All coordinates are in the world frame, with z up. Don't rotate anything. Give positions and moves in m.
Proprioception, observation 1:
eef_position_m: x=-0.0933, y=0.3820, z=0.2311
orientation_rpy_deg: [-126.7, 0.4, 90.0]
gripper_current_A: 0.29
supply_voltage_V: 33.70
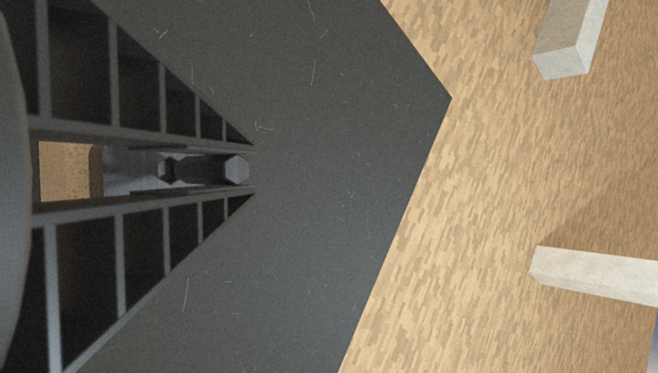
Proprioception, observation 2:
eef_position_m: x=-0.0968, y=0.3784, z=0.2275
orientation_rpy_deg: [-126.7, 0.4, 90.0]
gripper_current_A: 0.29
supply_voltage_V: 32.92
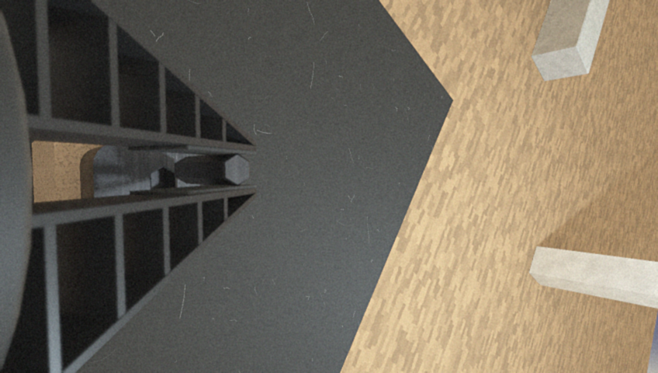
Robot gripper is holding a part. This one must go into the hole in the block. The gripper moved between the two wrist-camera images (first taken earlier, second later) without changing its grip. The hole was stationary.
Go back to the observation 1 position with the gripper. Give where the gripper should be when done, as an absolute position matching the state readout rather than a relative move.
x=-0.0933, y=0.3820, z=0.2311
